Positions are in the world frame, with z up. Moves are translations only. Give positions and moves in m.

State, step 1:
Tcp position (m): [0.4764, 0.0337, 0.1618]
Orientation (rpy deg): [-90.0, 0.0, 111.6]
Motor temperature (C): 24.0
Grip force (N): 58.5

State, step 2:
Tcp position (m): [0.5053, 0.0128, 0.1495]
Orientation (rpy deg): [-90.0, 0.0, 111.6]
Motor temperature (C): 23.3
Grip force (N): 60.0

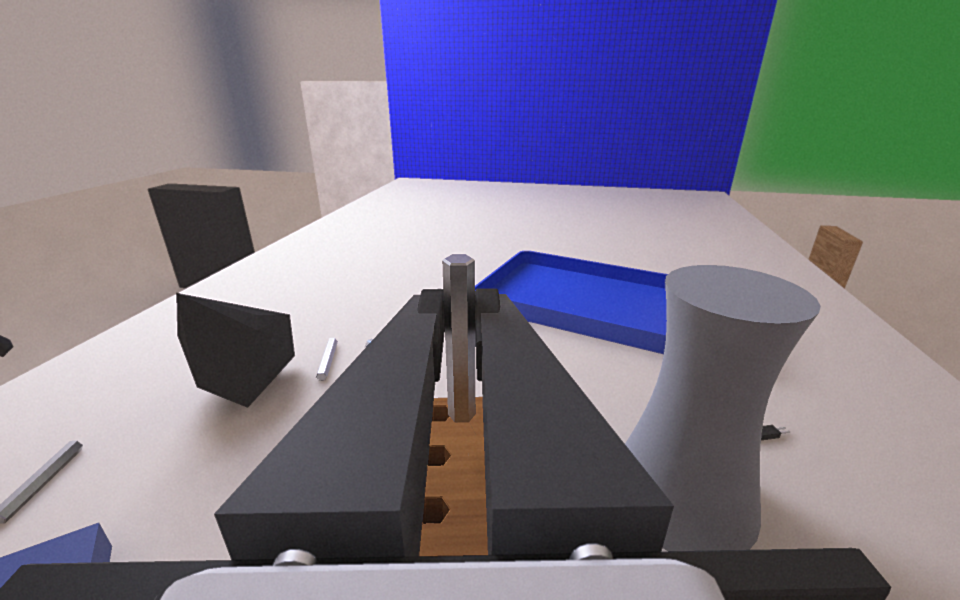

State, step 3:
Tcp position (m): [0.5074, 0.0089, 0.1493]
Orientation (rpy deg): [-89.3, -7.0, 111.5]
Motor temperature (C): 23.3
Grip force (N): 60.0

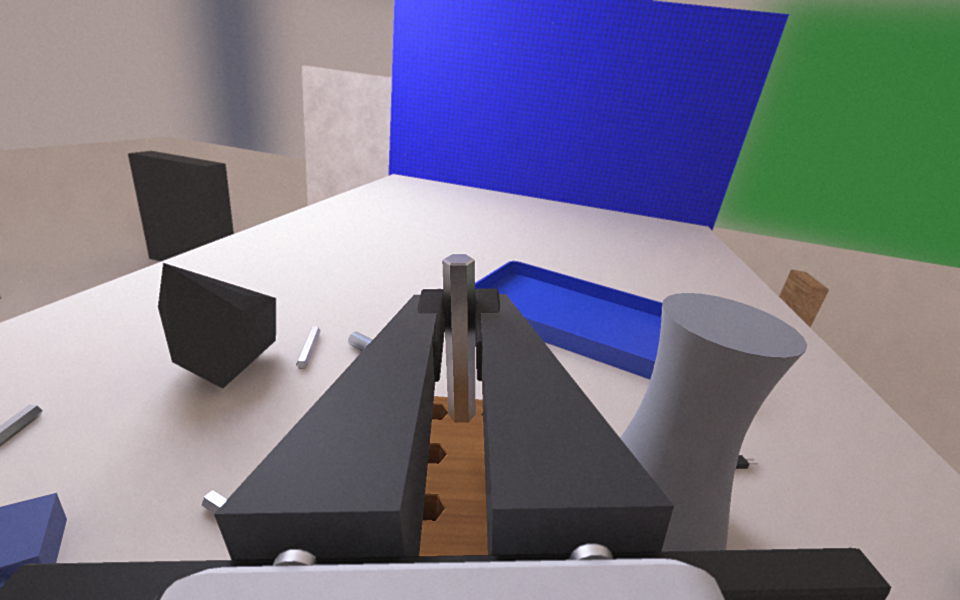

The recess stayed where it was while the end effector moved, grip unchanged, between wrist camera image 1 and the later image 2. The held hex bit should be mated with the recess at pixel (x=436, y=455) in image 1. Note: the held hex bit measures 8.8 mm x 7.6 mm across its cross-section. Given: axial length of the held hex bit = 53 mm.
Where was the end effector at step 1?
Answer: [0.4764, 0.0337, 0.1618]
